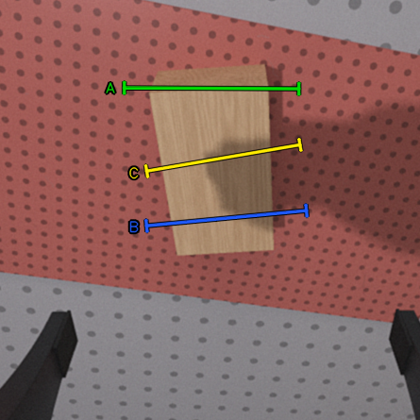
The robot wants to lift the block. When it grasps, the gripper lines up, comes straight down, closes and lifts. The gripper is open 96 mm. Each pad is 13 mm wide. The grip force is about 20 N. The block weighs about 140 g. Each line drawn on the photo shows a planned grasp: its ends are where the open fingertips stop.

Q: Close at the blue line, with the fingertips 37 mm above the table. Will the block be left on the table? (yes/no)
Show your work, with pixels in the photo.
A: Open fingertips: (146, 225) and (306, 210)
Way in: clear.
Between the pads: nothing. They close 2 mm short of it.
Answer: yes
